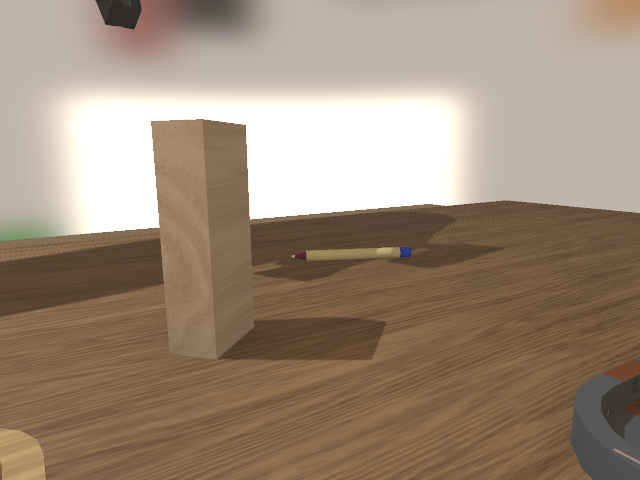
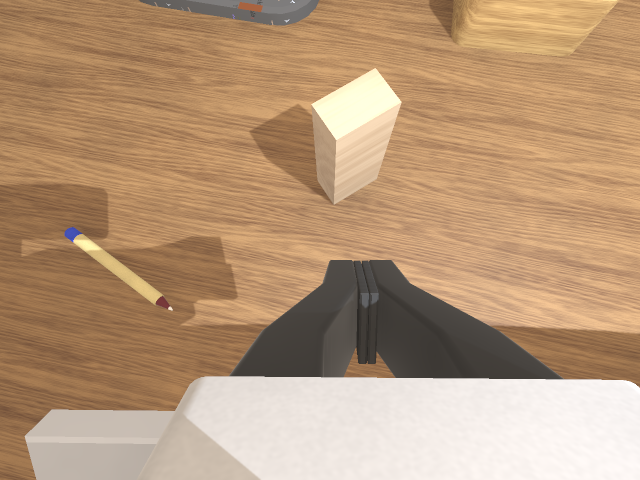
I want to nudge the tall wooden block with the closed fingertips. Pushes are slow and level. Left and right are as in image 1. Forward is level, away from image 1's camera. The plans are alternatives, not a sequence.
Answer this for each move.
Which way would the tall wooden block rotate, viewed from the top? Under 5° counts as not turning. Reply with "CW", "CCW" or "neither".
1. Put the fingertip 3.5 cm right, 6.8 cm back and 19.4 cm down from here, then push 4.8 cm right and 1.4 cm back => CW
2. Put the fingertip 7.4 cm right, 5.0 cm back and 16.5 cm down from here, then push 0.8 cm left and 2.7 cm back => CCW
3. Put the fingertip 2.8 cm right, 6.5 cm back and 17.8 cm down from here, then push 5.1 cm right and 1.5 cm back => CW
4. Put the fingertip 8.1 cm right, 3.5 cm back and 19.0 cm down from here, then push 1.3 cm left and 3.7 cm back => CCW
